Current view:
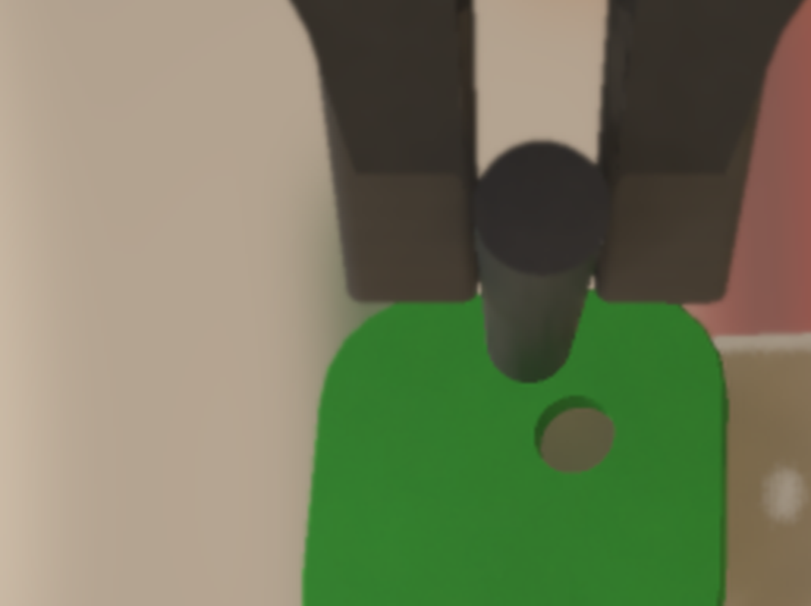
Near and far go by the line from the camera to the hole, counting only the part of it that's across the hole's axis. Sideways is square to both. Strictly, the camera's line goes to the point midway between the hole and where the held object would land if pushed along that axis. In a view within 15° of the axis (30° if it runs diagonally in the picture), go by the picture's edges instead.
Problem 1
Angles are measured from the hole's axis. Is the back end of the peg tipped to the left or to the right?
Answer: right
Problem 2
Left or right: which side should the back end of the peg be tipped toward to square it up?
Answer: Left
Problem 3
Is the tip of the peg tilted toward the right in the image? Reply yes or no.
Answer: no
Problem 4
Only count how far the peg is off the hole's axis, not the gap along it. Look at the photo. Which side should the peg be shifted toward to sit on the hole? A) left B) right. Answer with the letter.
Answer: A
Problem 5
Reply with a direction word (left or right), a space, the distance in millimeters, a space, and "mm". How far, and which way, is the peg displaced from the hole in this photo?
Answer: right 1 mm
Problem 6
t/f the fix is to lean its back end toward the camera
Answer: false
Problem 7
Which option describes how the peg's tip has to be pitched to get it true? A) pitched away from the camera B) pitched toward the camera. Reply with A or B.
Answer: B
